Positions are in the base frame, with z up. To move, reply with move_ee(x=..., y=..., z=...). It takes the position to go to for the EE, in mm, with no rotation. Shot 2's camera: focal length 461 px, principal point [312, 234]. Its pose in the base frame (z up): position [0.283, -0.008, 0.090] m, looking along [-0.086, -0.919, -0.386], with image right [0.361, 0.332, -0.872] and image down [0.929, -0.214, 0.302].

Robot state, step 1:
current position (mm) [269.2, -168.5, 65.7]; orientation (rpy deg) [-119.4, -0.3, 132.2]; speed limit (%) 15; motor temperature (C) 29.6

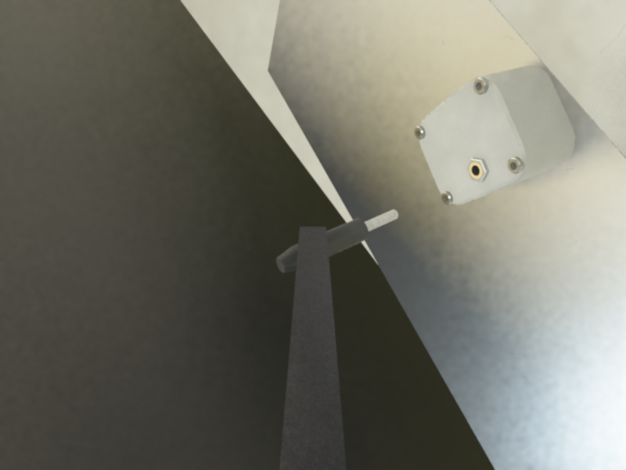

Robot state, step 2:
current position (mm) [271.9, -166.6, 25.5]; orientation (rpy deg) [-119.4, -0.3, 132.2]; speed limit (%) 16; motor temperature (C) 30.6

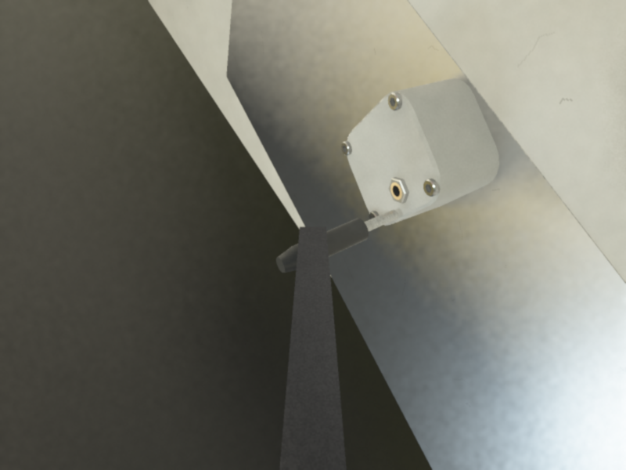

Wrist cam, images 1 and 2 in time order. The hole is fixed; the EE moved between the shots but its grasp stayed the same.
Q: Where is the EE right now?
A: [271.9, -166.6, 25.5]
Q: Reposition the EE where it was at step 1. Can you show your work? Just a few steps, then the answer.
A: Now at [271.9, -166.6, 25.5]
Move by [-2.7, -1.9, 40.2]
x: 271.9 - 2.7 = 269.2
y: -166.6 - 1.9 = -168.5
z: 25.5 + 40.2 = 65.7
Answer: move_ee(x=269.2, y=-168.5, z=65.7)
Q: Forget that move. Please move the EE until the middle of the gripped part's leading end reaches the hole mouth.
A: move_ee(x=263.7, y=-162.5, z=24.0)
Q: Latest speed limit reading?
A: 16%
